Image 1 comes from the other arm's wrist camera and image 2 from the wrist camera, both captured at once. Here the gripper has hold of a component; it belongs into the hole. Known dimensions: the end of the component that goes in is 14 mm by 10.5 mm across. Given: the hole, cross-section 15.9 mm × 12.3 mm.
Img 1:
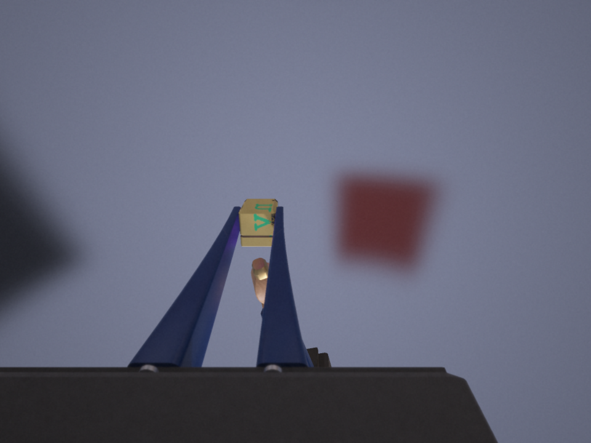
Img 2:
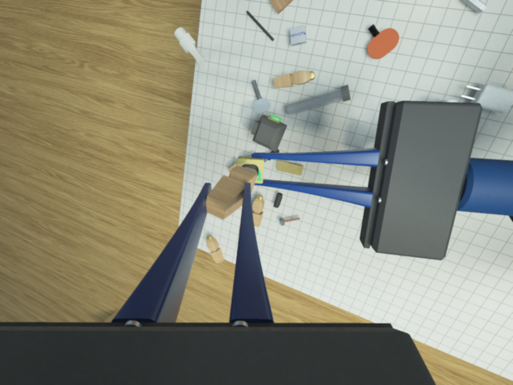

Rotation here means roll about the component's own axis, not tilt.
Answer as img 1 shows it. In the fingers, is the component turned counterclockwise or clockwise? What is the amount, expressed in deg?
15.6° counterclockwise
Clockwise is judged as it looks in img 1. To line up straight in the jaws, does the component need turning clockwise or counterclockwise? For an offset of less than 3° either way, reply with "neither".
clockwise
